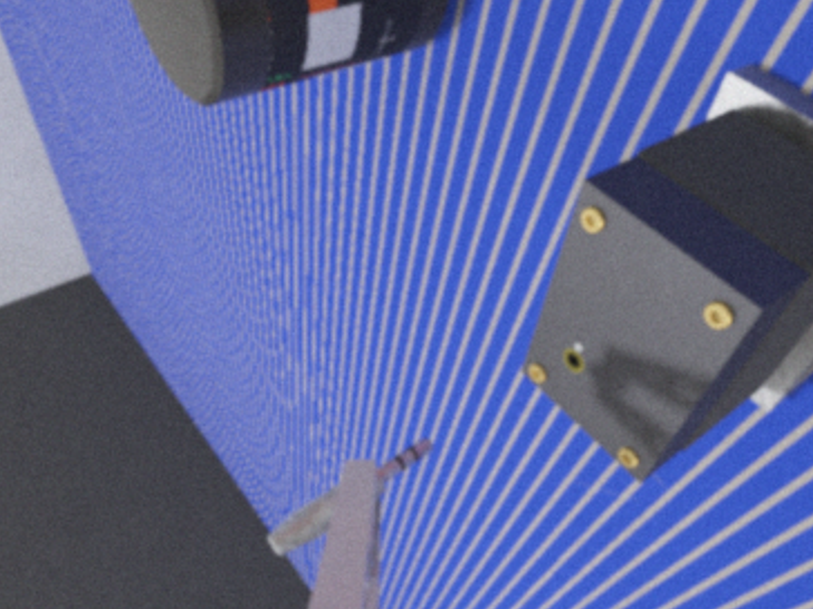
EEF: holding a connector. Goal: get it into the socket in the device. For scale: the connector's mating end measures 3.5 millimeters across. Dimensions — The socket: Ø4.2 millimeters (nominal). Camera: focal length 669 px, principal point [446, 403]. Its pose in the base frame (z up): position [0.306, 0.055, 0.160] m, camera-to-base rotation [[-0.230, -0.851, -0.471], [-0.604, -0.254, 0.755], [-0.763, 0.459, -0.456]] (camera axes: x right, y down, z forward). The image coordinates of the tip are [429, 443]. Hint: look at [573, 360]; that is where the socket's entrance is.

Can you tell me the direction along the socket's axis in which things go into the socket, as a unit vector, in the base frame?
[0.00, 0.00, -1.00]
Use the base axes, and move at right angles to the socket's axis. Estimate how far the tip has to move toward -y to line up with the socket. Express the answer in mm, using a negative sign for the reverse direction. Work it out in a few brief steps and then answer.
Move toward the bottom of the picture ≈ 1.5 mm, along [-0.82, -0.57, 0.00]
Move further from the camera ≈ -3.3 mm, along [-0.57, 0.82, 0.00]
y: 1.5 × -0.57 + -3.3 × 0.82 = -3.6 mm
So: 3.6
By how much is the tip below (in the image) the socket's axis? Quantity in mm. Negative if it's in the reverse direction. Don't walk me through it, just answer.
-1.5
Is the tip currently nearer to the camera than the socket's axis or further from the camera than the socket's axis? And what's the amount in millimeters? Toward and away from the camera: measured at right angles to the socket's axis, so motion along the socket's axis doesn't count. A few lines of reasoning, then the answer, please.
Tip at [429, 443], socket at [573, 360]
Gap along the axis ≈ 40.9 mm
Pushed straight in, it lands at [562, 359]
Its miss has a component of 8.6 px further from the camera
Scale that way ≈ 2.65 px/mm
Offset = 8.6 / 2.65 = 3.2 mm
So: 3.2 mm further
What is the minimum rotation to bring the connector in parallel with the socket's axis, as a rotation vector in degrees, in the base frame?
[0, 1, 0]
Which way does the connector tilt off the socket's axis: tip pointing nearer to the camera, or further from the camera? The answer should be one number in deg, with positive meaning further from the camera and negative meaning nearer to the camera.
-1
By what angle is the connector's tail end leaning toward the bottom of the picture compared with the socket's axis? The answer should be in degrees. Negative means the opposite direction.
1
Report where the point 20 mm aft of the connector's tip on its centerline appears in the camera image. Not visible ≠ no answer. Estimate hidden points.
[351, 495]
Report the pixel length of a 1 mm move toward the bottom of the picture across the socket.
4.3
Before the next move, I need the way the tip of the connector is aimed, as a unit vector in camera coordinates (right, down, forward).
[0.76, -0.48, 0.45]
